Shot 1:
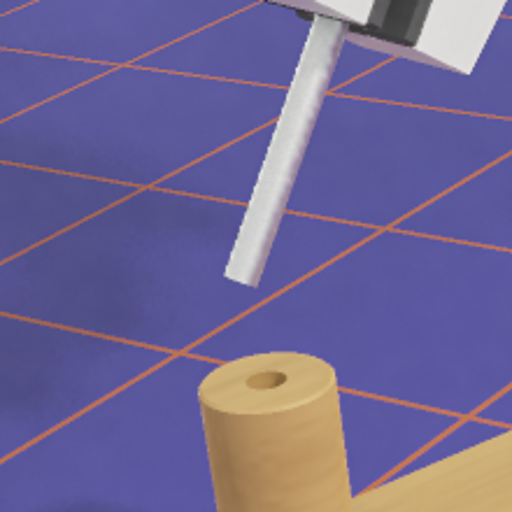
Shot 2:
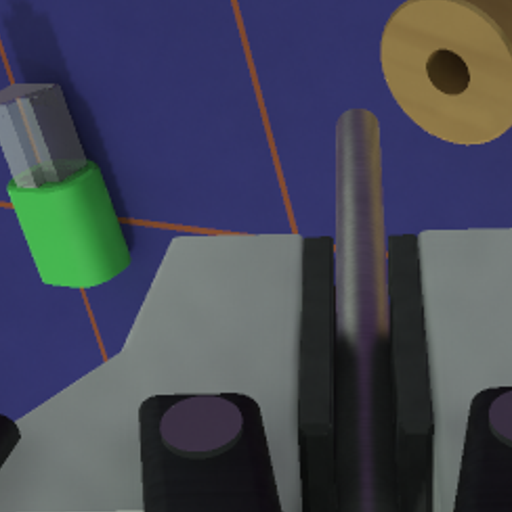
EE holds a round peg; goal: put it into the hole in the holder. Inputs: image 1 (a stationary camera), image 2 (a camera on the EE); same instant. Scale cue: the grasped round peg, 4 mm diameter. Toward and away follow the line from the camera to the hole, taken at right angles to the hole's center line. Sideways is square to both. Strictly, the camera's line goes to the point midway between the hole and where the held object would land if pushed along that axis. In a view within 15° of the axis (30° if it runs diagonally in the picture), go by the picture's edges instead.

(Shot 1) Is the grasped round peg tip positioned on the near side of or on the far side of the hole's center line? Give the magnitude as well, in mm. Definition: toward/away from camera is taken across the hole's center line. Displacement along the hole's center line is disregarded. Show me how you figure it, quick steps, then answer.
Shot 1: tip at [240, 281], hole at [266, 380]
Shot 2: tip at [357, 126], hole at [447, 72]
Let g be the gap along the axis, d the offset away from shot 1's camera, and s the offset to the right in shot 1
s ≈ -1.4 mm
In shot 1 it looks 11.7 mm out along the axis: 0.91 g + 0.42 d = 11.7
In shot 2 it looks 9.7 mm out along the axis: 0.64 g - 0.76 d - 0.13 s = 9.7
Solving: g = 13.4 mm, d = -1.2 mm
=> 1.2 mm to the near side

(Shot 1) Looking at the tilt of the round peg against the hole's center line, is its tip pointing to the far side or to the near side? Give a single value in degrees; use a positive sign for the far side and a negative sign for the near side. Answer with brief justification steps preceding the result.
If it were straight, the round peg would be seen about 68° from end-on
It's seen about 89° from end-on
Its tail end leans 89 - 68 = 21° to the far side, so its tip points to the near side
=> -21

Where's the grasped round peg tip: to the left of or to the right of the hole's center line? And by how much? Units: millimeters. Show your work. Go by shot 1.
Tip at [240, 281], hole at [266, 380]
Gap along the axis ≈ 13.4 mm
Pushed straight in, it lands at [255, 386]
Its miss has a component of 11.5 px left
Scale that way ≈ 8.45 px/mm
Offset = 11.5 / 8.45 = 1.4 mm
=> 1.4 mm left

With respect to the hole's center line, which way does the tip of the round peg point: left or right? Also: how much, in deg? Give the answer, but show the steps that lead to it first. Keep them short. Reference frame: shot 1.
Tip at [240, 281]
30 mm back along its center line: [328, 33]
If it were straight, that would be at [202, 28]
The difference has a component of 125.3 px right
At about 8.94 px/mm, that's 125.3 / 8.94 = 14.0 mm
Its tail end leans asin(14.0 / 30) = 28° that way, so its tip points left
=> 28° left
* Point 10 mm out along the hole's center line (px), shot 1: [255, 303]
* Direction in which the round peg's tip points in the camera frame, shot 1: [-0.34, 0.93, 0.10]
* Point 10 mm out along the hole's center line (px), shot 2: [393, 114]
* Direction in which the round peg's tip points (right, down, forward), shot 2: [0.00, -0.51, 0.86]
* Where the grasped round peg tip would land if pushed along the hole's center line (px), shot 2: [431, 70]

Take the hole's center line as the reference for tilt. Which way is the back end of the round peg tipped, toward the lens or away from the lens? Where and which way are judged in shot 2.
Toward the lens

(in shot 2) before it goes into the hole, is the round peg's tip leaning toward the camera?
no

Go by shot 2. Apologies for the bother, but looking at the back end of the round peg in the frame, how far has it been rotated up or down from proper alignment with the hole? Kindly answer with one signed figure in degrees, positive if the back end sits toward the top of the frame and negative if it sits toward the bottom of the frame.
-24°

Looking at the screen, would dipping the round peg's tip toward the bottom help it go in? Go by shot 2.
Yes
